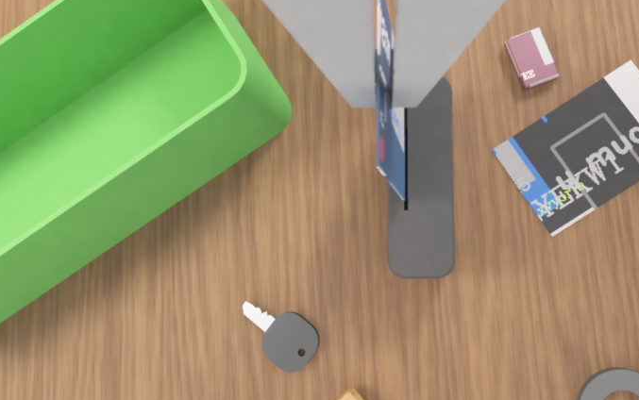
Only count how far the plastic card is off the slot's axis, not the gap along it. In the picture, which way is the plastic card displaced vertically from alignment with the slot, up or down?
Up
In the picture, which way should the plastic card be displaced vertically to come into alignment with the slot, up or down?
Down
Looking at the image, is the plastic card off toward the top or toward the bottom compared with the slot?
It's off toward the top of the image.
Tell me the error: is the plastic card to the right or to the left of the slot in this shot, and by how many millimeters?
To the left, 1 millimeter
